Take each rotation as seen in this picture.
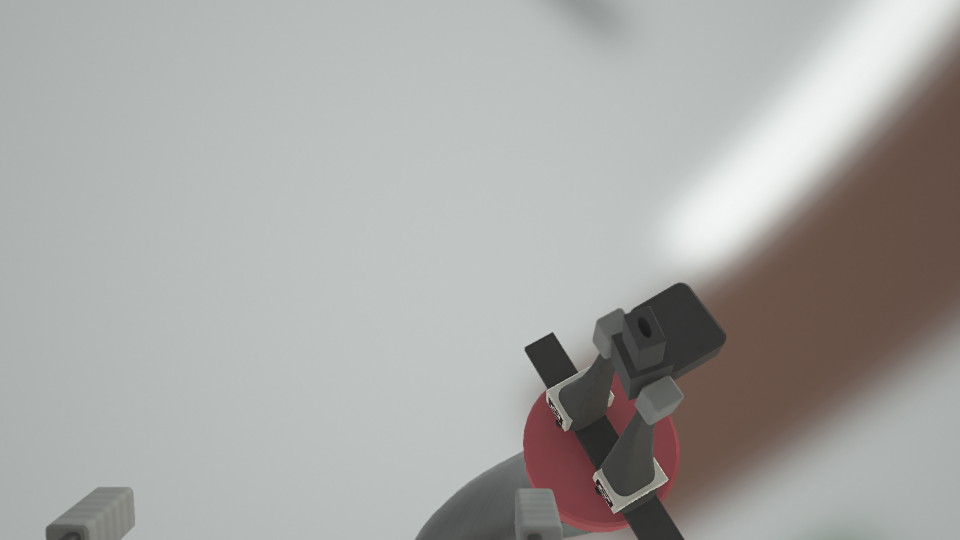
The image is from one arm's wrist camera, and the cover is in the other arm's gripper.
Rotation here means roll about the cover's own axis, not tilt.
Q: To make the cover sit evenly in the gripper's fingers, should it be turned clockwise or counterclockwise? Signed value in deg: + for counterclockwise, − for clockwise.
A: 11

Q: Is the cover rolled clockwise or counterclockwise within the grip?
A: Clockwise
